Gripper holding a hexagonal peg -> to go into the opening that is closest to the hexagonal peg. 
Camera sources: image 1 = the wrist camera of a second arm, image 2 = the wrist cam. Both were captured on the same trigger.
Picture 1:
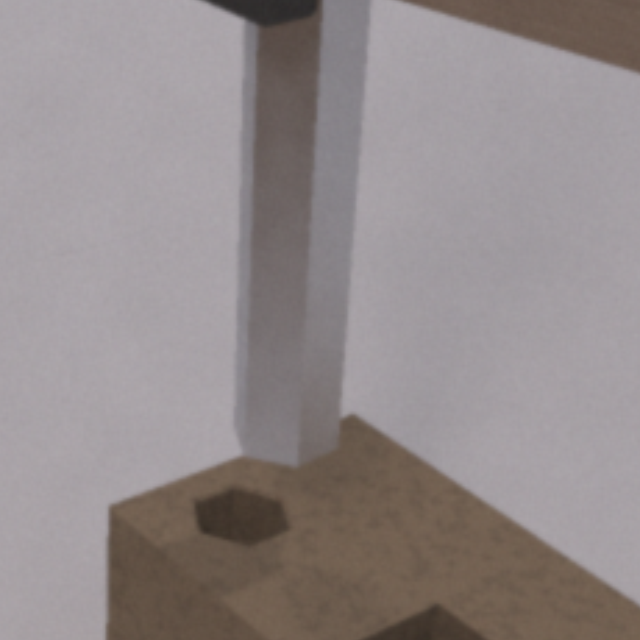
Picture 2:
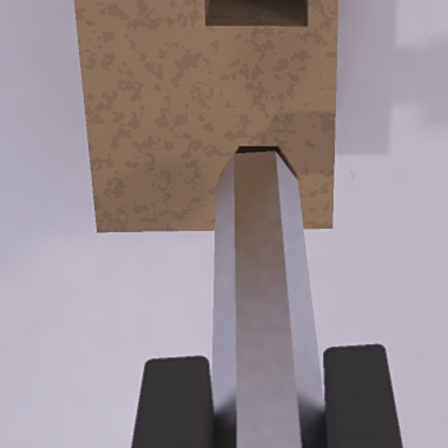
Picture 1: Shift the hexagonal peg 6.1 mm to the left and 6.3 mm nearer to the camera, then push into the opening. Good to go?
Not yet. That move goes the wrong way. Tilt the hexagonal peg's back end 2 degrees to the right, pivoting on its tip. Twist it 3 degrees clockwise, as seen from its back end. Move the hexagonal peg 6.1 mm to the left and 6.3 mm further from the camera. Then slide it straight in.
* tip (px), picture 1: (285, 437)
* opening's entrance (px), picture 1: (241, 514)
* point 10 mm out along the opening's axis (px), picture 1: (245, 465)
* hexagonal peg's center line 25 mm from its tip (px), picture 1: (292, 295)
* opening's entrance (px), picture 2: (259, 176)
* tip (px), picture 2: (256, 183)
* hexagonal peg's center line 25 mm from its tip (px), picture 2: (260, 247)
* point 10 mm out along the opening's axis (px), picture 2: (258, 196)
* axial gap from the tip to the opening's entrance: 20.0 mm
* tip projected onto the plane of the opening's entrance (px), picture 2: (257, 143)
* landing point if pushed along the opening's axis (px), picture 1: (275, 538)
